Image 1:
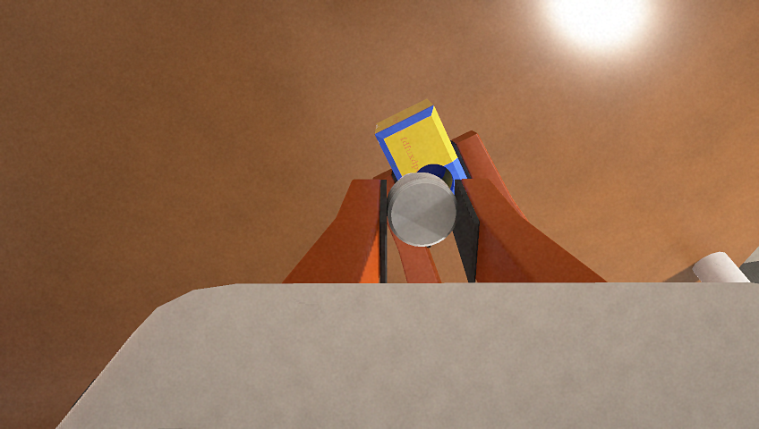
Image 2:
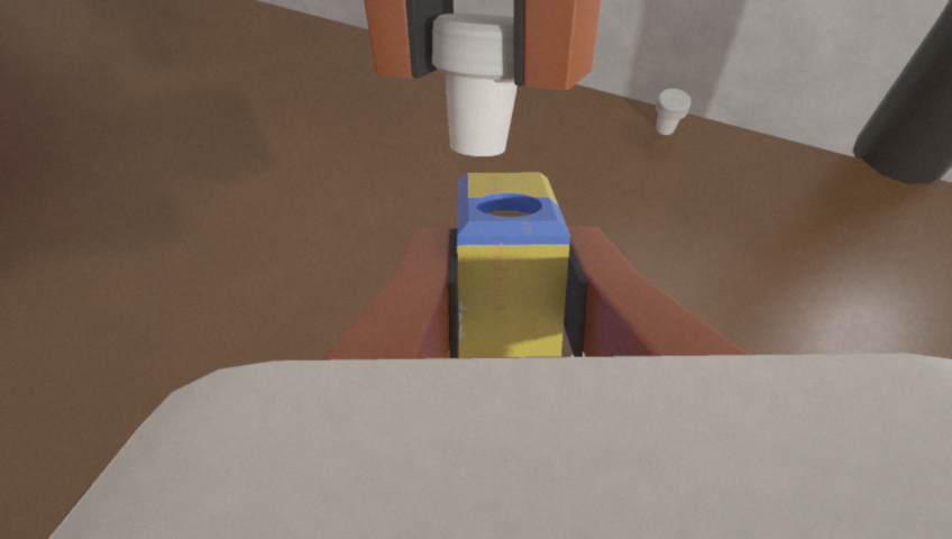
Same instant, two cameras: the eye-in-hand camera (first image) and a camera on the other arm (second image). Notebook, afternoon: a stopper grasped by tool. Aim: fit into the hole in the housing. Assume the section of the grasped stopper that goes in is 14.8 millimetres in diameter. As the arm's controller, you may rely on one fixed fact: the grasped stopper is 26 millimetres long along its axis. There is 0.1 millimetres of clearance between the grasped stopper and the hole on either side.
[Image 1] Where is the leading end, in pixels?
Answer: [412, 190]
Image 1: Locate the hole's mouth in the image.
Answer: [433, 184]
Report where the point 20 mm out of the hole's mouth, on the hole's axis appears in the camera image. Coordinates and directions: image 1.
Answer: [439, 199]
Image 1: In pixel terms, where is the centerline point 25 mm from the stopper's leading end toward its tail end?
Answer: [423, 213]
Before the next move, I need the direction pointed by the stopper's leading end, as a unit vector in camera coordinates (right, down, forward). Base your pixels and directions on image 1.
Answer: [-0.05, -0.31, 0.95]
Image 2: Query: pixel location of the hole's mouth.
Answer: [508, 204]
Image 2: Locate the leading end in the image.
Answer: [477, 147]
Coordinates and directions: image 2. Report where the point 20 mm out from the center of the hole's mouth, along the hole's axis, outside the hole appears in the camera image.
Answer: [510, 113]
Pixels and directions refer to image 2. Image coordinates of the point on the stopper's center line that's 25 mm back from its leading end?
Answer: [484, 26]
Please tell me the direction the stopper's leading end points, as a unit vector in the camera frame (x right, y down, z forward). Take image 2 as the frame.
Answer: [-0.06, 0.88, 0.47]
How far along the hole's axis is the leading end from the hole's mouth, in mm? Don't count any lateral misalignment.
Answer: 11.7 mm
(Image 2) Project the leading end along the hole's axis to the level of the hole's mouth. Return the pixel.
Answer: [477, 197]
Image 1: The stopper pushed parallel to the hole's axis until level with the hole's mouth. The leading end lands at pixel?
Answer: [411, 181]
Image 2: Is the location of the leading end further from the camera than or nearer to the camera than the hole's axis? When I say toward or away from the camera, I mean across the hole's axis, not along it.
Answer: further
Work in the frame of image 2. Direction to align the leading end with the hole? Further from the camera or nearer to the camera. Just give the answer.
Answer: nearer
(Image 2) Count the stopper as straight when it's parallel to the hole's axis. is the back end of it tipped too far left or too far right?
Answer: right
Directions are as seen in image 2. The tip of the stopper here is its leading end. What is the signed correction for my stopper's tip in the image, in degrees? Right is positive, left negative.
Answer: 3°
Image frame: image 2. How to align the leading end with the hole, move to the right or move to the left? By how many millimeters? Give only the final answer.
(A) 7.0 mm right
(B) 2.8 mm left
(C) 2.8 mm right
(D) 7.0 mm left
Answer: A
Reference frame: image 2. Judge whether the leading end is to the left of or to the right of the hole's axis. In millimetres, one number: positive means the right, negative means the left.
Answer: -7.0
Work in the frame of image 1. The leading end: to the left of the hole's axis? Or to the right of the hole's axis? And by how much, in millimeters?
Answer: left, 7.4 mm
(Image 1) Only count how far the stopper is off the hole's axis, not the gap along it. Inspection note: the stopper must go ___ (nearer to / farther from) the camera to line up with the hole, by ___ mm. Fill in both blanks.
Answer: Farther from, 3.3 mm
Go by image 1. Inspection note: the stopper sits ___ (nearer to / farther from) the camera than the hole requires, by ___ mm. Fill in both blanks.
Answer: Nearer to, 3.3 mm
